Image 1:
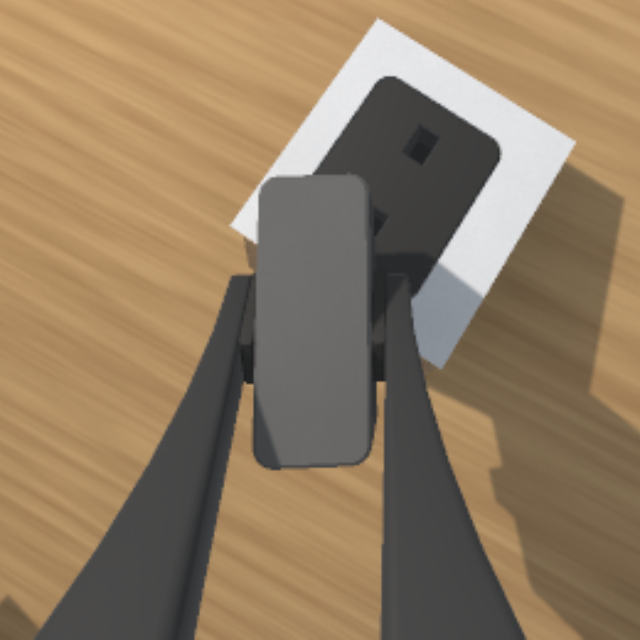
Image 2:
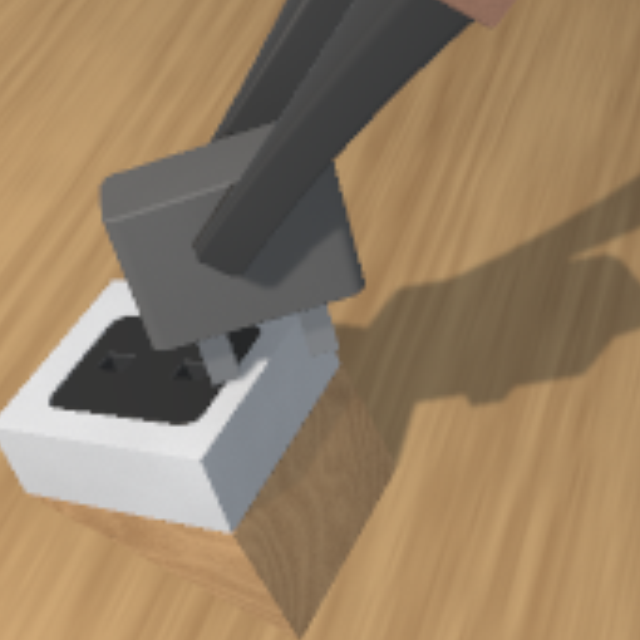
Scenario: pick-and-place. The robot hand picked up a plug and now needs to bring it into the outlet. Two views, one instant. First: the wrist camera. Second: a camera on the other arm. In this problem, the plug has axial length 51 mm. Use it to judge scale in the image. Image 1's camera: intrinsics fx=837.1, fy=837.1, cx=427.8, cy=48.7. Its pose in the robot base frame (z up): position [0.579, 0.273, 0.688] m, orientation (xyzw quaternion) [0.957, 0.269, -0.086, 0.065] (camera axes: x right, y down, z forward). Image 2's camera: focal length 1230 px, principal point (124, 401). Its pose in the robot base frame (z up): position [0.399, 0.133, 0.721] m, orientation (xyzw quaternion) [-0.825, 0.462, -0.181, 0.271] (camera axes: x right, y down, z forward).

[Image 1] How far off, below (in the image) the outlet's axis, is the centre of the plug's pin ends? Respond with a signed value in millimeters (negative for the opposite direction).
+28.1
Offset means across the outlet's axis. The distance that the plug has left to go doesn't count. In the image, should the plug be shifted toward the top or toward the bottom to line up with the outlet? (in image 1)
Toward the top
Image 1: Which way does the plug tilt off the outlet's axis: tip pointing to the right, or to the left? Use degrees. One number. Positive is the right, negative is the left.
+1
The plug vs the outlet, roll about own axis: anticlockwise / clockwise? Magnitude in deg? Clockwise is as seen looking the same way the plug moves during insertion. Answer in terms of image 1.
Anticlockwise, 35°
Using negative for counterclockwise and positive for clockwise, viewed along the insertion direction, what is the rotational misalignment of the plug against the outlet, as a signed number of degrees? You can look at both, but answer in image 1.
-35°
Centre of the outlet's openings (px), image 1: (396, 184)
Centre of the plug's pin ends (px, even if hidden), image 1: (335, 311)
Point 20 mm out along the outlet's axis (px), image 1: (397, 168)
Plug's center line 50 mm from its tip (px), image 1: (313, 314)
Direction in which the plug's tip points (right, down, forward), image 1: [-0.03, 0.29, 0.96]
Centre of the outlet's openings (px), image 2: (153, 365)
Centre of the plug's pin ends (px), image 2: (274, 363)
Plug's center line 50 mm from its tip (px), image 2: (210, 168)
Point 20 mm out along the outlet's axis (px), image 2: (123, 297)
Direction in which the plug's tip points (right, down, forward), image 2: [0.32, 0.74, 0.59]
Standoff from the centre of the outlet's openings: 0.5 mm
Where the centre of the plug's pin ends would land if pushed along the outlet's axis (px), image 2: (275, 365)
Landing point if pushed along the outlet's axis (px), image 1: (335, 311)
